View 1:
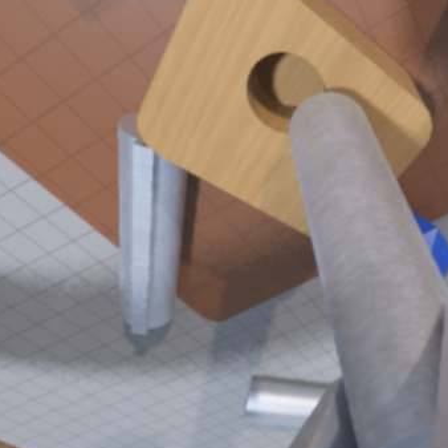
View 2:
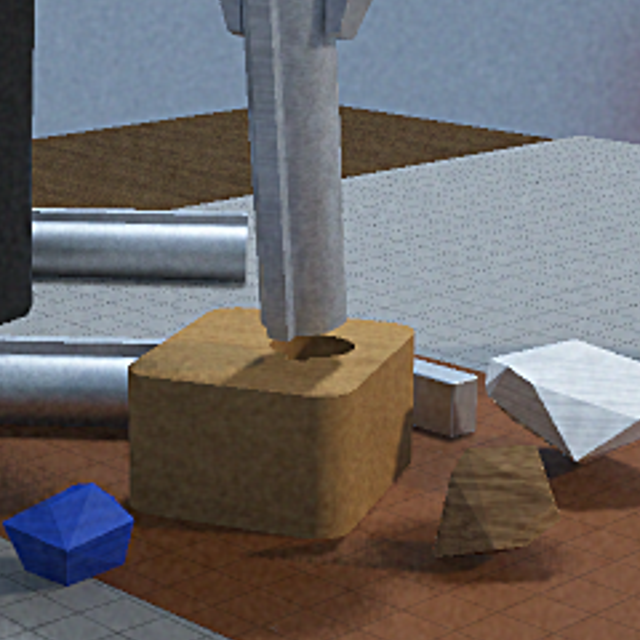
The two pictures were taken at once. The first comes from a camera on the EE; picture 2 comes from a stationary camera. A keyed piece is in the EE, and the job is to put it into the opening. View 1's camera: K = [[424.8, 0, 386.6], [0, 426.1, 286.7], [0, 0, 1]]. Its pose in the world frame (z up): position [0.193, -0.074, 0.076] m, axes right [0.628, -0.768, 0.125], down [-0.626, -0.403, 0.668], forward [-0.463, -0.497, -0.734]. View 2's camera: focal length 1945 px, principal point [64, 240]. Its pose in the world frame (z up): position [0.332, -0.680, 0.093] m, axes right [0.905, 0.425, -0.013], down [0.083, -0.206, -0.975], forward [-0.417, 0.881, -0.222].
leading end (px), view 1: [329, 132]
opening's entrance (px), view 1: [287, 95]
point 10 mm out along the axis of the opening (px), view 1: [285, 105]
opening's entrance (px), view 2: [312, 345]
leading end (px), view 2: [303, 317]
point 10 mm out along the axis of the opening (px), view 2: [312, 315]
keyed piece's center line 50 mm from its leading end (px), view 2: [296, 169]
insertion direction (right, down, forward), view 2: [0.01, 0.97, 0.22]
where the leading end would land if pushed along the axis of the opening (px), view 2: [303, 359]
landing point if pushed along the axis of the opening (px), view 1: [328, 117]
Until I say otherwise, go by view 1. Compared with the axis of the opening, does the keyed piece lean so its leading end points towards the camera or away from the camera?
towards
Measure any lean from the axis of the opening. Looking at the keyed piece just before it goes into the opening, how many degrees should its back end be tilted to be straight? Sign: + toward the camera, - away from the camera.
+5.4°
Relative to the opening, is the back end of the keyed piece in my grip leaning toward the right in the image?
Yes
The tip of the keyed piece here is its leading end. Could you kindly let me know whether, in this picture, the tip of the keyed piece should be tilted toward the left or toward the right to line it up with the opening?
The tip should be tilted toward the right.
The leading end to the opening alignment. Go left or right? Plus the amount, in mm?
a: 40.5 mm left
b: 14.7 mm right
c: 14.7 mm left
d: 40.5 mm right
c
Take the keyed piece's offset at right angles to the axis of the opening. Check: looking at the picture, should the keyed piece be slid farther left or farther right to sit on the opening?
Farther left
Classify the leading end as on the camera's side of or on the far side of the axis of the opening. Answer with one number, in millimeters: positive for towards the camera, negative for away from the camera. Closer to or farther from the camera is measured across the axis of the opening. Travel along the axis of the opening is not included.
-6.1
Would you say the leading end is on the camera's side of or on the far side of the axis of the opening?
far side
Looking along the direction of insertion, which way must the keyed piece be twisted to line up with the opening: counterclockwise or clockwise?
counterclockwise
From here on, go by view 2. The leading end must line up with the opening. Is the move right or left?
right
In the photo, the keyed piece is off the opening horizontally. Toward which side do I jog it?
The right side
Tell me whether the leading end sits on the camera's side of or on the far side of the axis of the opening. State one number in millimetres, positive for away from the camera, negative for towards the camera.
-15.7
